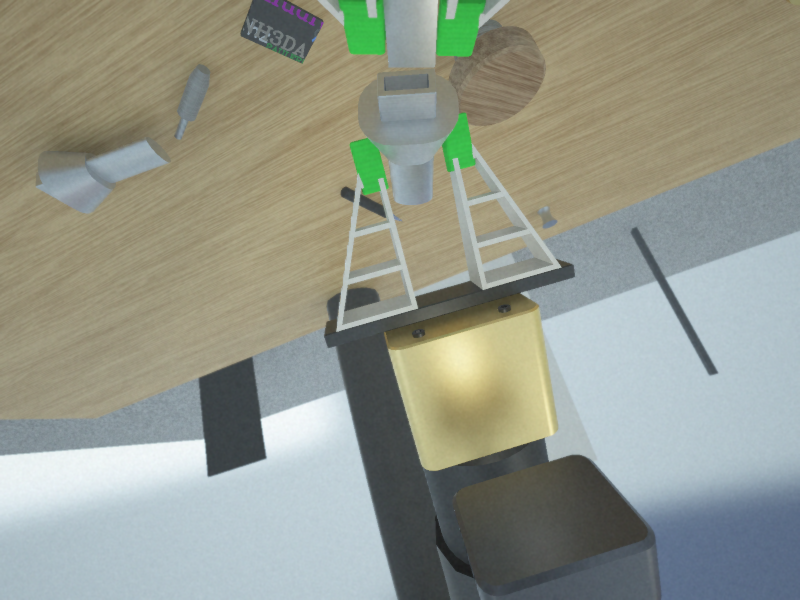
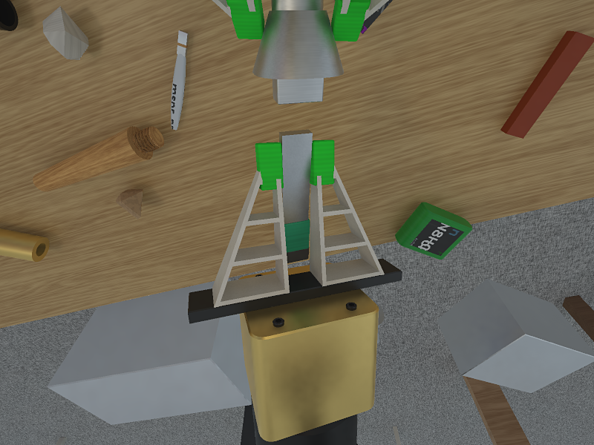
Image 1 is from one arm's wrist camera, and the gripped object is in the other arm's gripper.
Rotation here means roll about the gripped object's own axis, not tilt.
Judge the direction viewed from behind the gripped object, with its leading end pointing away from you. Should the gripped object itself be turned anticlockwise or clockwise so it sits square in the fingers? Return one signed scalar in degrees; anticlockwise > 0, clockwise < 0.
-15
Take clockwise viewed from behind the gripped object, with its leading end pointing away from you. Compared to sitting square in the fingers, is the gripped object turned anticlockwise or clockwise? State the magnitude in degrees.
anticlockwise, 15°
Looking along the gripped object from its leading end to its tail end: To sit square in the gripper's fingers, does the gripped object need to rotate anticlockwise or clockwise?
anticlockwise
